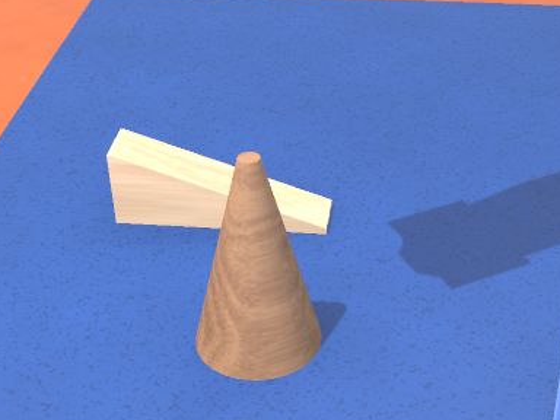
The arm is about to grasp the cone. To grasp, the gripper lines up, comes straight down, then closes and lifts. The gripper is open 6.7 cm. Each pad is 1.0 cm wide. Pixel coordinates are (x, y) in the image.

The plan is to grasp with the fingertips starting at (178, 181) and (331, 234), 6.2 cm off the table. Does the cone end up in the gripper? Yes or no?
Yes
